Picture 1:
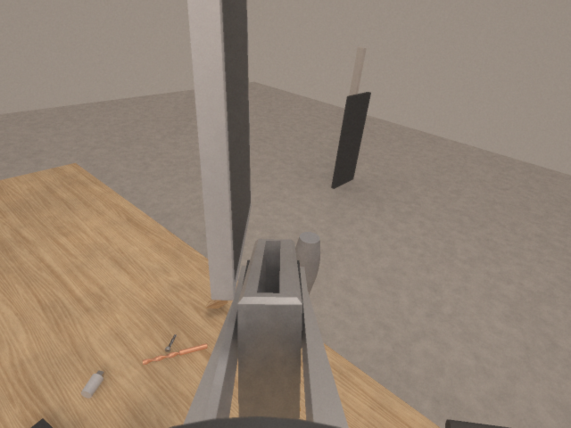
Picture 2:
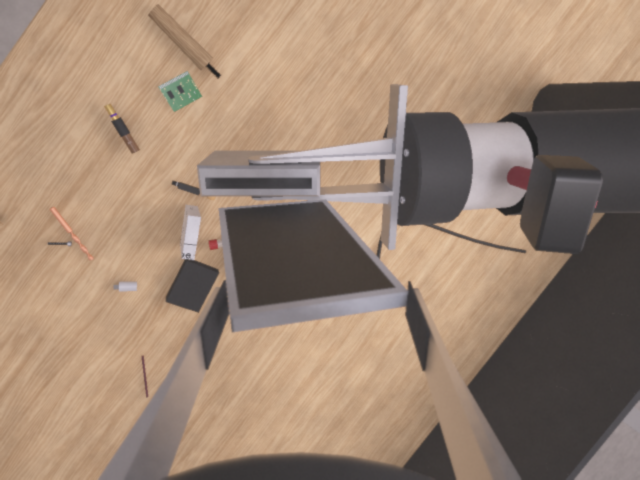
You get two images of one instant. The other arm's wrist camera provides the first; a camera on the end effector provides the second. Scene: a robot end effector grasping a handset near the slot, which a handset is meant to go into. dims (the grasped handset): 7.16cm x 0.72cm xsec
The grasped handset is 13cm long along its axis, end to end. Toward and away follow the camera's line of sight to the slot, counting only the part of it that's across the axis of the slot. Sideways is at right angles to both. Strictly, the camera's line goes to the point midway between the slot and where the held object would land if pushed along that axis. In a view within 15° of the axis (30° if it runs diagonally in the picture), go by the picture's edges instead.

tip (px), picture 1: (235,245)
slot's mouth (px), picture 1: (271,261)
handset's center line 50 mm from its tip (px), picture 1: (230,122)
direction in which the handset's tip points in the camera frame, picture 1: [-0.02, 0.90, 0.43]
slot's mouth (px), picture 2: (258,183)
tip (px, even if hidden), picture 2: (273,208)
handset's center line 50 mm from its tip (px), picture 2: (287,236)
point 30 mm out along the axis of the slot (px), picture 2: (251,196)
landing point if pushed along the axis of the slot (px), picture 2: (275,203)
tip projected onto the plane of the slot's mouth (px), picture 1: (235,268)
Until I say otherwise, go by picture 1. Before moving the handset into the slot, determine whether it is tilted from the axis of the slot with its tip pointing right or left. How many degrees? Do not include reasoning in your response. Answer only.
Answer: right, 0.8 deg
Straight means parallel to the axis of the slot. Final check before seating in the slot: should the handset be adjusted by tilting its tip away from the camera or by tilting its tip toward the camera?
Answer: It should be adjusted by tilting its tip 15.2° toward the camera.
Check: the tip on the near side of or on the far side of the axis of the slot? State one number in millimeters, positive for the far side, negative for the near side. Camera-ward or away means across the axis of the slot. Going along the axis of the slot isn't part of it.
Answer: -9.7
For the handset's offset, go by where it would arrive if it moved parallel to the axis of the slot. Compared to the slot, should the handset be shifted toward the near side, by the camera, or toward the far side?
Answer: Toward the far side, 9.7 mm.
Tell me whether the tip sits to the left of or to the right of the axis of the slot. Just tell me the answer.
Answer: left
